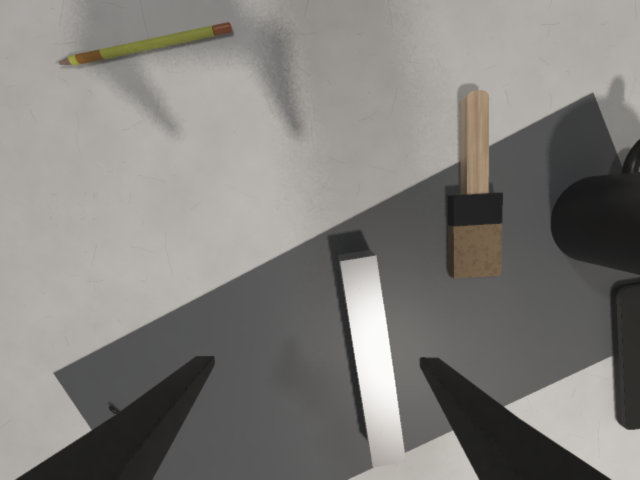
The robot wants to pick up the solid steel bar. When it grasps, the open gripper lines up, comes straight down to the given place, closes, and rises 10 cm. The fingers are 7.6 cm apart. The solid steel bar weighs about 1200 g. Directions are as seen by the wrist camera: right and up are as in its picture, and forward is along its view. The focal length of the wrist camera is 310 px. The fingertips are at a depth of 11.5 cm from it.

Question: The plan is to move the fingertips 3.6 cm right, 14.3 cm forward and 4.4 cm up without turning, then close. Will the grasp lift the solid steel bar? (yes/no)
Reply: no

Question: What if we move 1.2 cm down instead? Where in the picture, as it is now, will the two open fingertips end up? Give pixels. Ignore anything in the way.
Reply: (214, 391) and (419, 392)

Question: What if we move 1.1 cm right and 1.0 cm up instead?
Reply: (243, 334) and (448, 335)

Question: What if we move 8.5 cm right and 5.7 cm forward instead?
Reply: (402, 320) and (539, 321)

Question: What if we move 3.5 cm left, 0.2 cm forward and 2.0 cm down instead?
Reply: (125, 410) and (326, 410)

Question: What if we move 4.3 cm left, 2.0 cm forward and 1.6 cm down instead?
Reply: (132, 379) and (307, 380)

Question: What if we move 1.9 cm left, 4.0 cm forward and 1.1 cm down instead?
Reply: (205, 351) and (356, 352)
